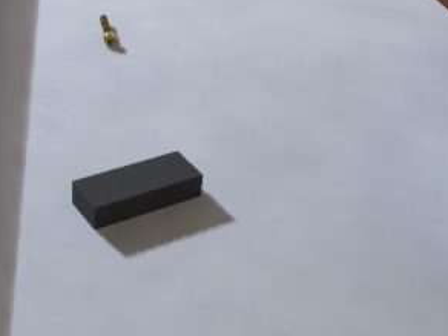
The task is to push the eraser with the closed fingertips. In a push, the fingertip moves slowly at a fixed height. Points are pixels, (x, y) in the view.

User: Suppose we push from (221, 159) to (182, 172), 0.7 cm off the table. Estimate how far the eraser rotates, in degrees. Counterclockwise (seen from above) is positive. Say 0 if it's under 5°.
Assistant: 0
